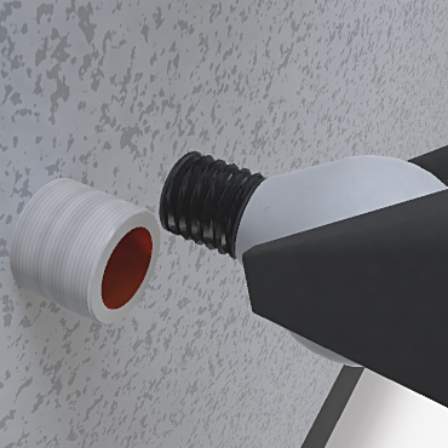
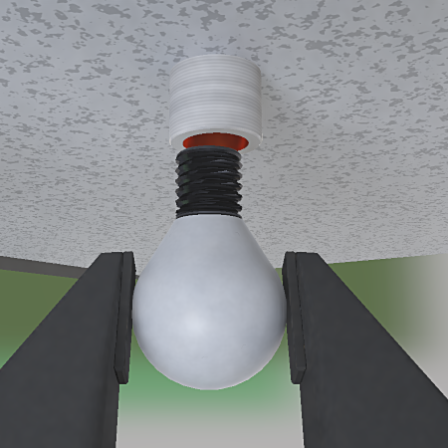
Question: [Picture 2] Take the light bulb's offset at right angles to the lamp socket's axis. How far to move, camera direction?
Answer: 15.6 mm away from the camera.
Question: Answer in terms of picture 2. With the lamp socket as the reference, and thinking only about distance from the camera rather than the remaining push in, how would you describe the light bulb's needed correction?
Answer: Further from the camera
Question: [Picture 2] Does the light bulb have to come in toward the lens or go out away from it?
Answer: out
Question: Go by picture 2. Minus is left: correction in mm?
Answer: 1.3 mm
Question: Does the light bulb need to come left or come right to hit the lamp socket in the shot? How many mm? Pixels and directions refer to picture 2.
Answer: Right, 1.3 mm
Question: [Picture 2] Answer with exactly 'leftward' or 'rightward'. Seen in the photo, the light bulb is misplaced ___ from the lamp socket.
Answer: leftward
